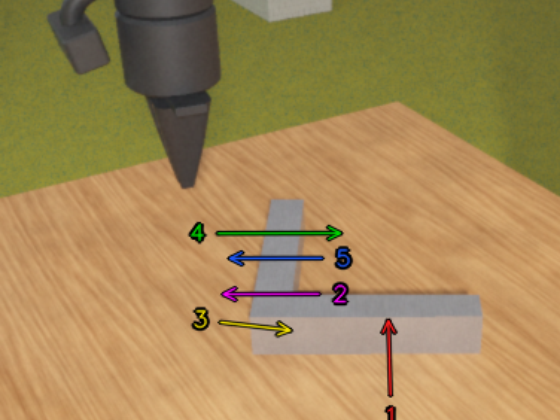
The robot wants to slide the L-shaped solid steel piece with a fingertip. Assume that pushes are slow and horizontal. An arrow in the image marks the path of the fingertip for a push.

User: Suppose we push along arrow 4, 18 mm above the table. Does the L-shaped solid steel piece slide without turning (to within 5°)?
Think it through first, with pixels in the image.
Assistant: The push goes from (217, 233) to (340, 233).
In the image, it goes mostly right.
The center of mass is at (324, 292).
The push's line passes above the center of mass.
Pushing right, above the center of mass, turns it clockwise.
Answer: No
